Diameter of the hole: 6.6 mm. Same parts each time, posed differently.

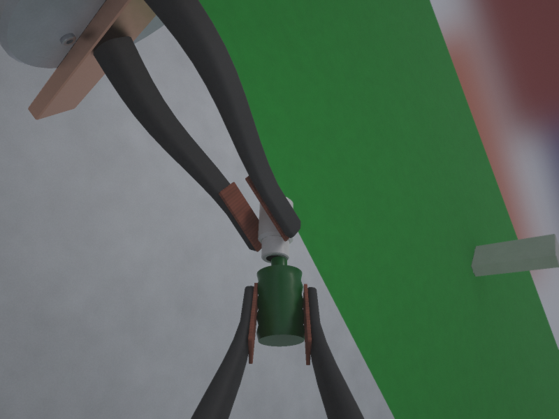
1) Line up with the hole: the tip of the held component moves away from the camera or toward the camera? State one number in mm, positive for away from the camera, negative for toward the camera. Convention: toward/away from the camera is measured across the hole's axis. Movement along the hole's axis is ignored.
0.0
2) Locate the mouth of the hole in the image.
x=275, y=258
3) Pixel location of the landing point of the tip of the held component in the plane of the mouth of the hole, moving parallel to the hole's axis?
x=279, y=258
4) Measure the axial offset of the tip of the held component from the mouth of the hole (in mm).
0.3

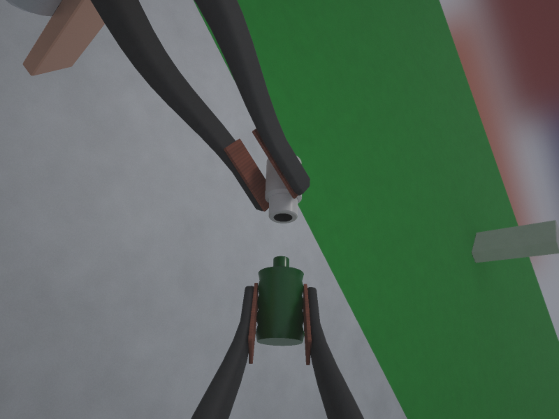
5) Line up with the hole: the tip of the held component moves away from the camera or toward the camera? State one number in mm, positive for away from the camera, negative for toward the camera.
-11.3
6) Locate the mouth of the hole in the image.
x=283, y=217
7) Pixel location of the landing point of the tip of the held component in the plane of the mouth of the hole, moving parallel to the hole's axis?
x=281, y=231
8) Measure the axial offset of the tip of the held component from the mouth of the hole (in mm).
11.0

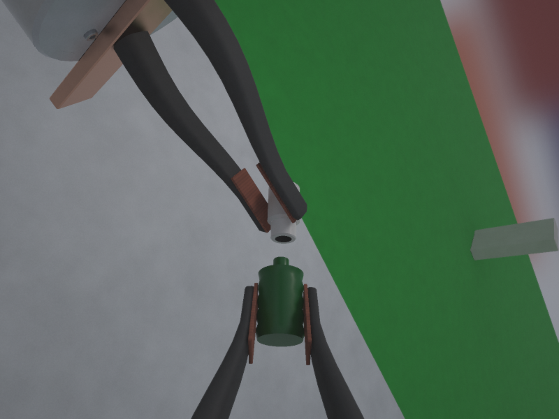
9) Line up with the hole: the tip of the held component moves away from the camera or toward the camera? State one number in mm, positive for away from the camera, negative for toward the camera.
7.6
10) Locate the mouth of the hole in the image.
x=283, y=239
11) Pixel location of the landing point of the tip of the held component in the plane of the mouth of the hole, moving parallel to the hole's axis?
x=281, y=231
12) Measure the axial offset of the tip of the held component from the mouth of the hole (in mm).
11.6

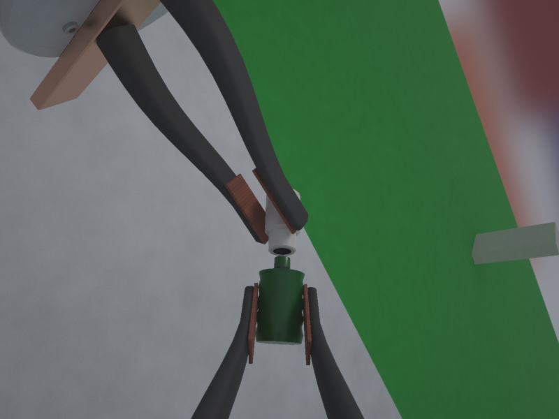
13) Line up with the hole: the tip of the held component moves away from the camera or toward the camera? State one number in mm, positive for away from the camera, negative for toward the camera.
0.1
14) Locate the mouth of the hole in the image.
x=282, y=251
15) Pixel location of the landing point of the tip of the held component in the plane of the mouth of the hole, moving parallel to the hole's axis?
x=282, y=251
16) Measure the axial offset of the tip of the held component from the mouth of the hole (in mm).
2.6

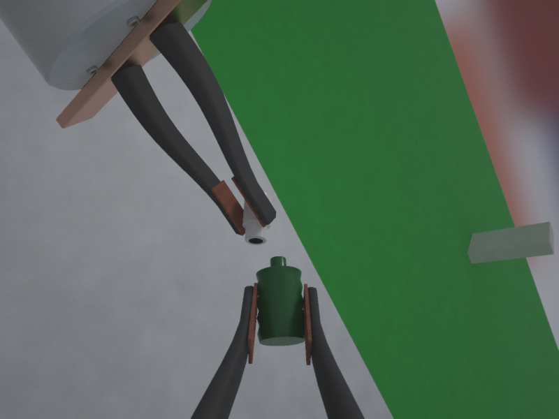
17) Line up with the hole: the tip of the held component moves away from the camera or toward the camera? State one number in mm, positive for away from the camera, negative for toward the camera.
33.7
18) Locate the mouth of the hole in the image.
x=255, y=241
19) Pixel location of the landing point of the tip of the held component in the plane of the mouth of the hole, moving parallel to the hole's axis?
x=279, y=207
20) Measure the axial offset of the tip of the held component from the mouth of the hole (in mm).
21.3

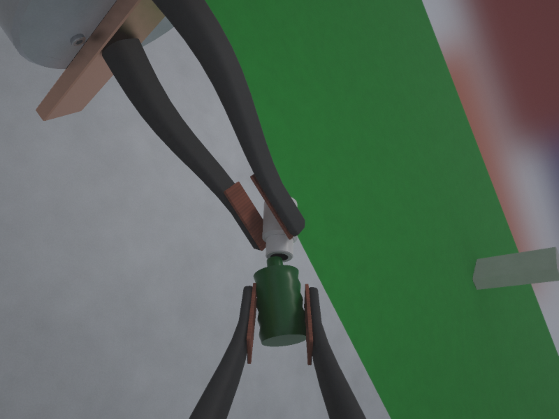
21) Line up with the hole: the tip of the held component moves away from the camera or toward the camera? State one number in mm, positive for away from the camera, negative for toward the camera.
0.3
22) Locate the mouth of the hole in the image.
x=279, y=257
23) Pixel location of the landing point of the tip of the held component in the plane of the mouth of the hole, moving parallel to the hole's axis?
x=274, y=256
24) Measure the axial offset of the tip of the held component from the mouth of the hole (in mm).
1.1

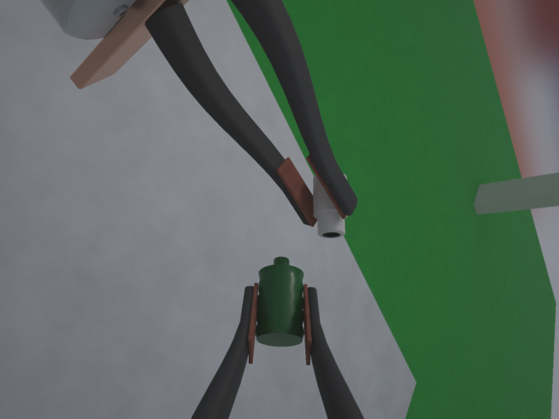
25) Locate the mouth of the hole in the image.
x=331, y=234
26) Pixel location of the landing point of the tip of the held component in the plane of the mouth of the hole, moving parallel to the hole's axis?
x=281, y=234
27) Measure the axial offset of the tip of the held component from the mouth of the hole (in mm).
9.9

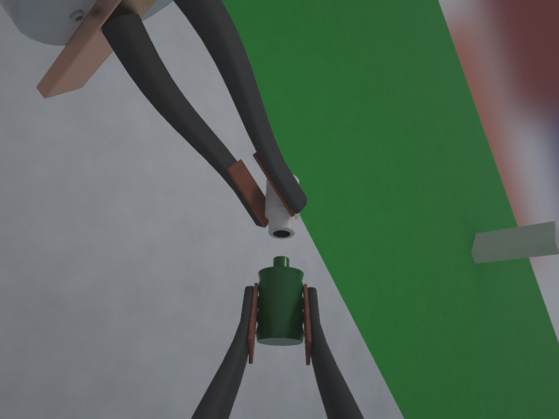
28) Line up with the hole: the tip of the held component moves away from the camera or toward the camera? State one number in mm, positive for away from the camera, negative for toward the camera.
0.0
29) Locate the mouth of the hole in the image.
x=281, y=234
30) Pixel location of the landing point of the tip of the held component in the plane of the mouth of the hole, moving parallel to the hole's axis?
x=281, y=234
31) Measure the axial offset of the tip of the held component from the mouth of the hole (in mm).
9.8
